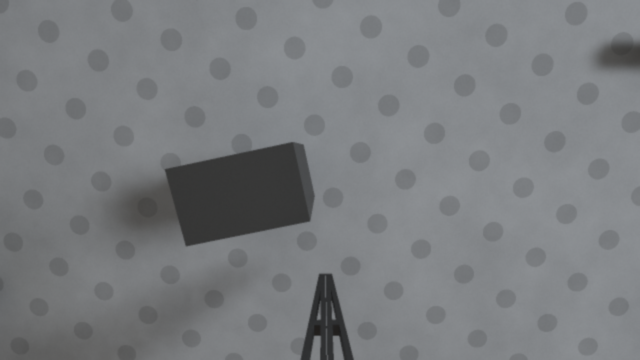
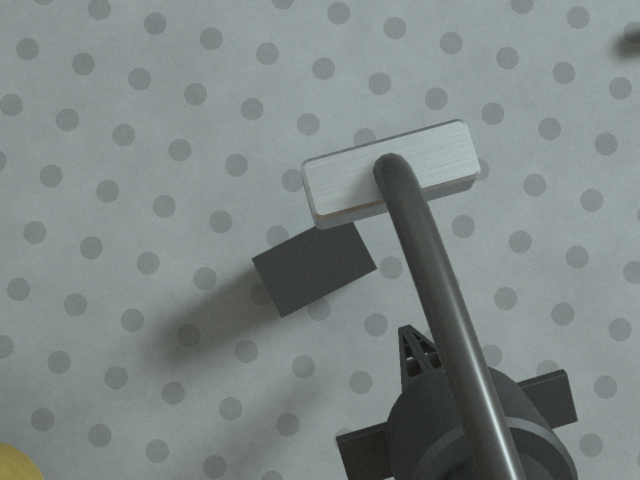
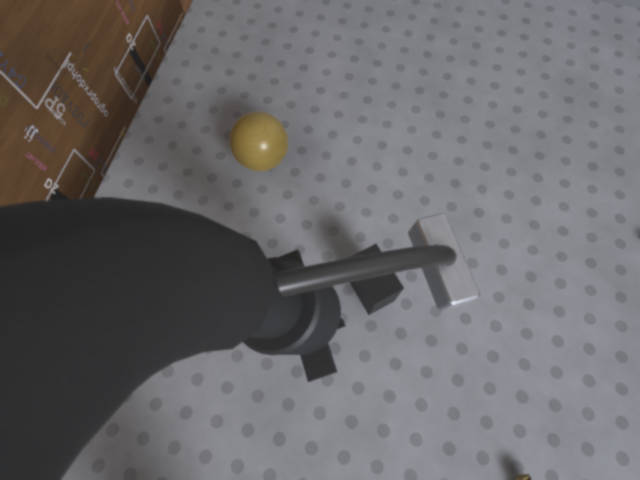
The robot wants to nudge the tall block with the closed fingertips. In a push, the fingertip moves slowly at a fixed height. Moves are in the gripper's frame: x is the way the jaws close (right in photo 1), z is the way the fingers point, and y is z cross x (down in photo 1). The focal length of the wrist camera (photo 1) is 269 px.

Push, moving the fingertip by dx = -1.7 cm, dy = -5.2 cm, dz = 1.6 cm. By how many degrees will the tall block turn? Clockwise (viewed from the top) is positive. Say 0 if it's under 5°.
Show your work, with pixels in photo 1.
The push goes from (325, 277) to (289, 173).
In photo 1, it goes mostly up.
The center of mass is at (256, 185). Projected to the push's height, it's at (251, 188).
The push's line passes right of the center of mass.
Pushing up, right of the center of mass, turns it counterclockwise.
Answer: -30

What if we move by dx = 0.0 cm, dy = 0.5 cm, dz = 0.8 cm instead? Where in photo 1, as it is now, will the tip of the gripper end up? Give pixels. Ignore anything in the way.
(325, 274)

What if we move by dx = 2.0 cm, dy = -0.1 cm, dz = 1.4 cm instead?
(360, 256)

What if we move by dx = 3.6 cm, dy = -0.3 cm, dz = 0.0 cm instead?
(394, 272)

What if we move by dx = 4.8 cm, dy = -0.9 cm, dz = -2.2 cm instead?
(439, 298)

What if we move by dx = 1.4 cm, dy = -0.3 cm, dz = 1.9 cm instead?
(348, 249)
